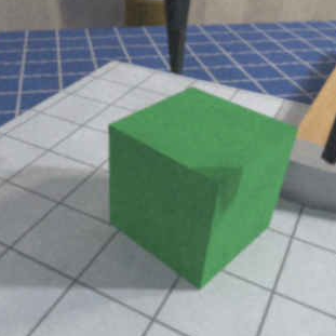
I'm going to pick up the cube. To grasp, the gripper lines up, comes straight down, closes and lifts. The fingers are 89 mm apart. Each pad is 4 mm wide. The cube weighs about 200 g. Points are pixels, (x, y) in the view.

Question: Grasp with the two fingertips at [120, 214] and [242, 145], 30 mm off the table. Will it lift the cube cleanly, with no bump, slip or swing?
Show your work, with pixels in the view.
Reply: Way in: clear.
The fingers overlap it by 30 mm from their tips.
Width at the pads: 60 mm
Once gripped, the pads press on it head-on.
Weight: about 200 g
Center of mass: [195, 179], 5 mm horizontally from the middle of where it's gripped
The pads can hold that.
Answer: Yes.
